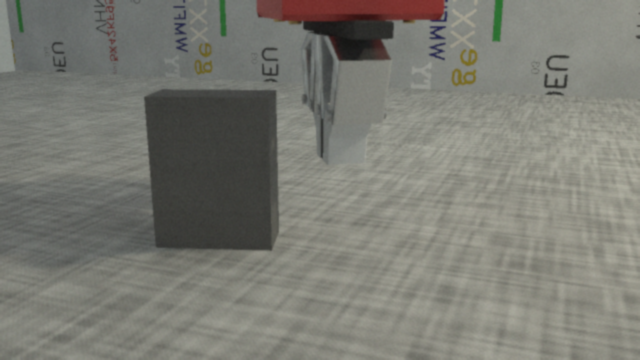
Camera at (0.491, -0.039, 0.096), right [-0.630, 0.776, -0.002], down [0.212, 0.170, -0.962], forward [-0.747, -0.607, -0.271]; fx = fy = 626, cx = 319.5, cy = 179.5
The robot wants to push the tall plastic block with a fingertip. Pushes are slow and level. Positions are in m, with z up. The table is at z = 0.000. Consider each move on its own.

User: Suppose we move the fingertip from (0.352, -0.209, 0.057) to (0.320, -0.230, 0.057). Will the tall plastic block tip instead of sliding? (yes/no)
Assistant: yes

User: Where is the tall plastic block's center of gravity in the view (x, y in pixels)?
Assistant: (216, 168)

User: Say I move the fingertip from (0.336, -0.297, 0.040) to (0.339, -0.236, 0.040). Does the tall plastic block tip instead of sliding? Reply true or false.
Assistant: false
